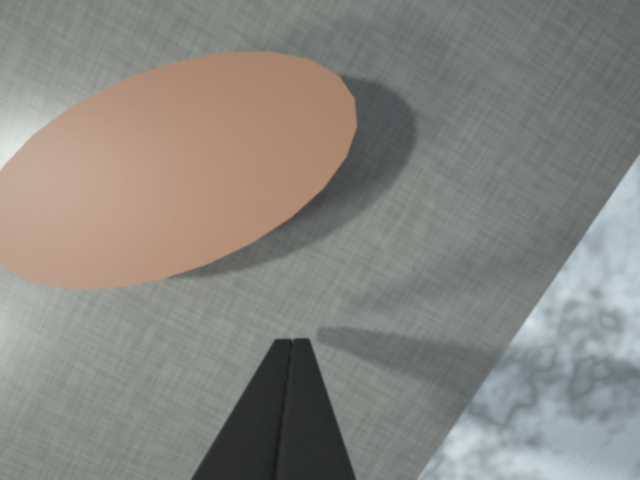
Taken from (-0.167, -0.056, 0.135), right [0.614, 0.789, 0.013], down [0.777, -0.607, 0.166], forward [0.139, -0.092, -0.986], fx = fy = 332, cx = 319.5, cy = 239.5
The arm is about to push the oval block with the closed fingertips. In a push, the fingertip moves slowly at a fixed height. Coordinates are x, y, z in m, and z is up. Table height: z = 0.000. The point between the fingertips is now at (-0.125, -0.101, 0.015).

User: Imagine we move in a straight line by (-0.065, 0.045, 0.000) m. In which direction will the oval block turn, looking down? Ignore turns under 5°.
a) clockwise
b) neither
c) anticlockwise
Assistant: c

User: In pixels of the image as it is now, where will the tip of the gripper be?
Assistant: (275, 132)

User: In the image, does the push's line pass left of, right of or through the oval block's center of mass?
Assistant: Right of it

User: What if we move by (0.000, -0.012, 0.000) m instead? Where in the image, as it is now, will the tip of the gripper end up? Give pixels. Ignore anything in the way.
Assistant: (267, 362)

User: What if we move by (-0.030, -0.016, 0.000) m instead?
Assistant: (209, 309)
